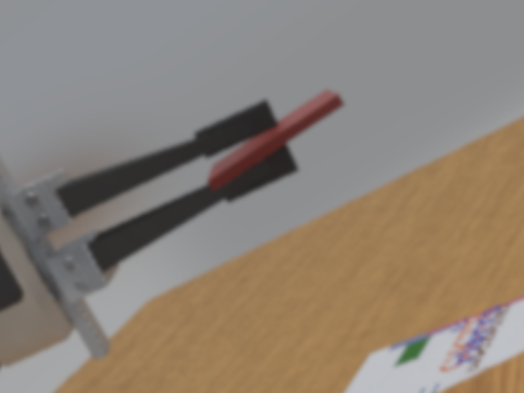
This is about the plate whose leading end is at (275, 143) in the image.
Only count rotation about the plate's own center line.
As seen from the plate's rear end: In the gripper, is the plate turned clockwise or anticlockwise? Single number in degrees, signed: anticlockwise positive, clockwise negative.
-8

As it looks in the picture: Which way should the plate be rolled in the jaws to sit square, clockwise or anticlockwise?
Clockwise

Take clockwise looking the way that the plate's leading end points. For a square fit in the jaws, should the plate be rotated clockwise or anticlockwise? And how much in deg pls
Anticlockwise, 8 degrees
